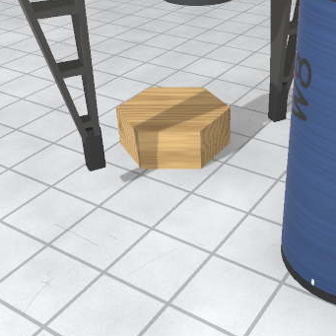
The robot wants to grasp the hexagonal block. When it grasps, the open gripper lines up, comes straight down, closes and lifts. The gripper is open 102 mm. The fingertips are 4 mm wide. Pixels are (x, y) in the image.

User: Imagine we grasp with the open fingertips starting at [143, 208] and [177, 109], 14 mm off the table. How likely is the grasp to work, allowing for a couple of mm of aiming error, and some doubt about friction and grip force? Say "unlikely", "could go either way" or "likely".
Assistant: unlikely
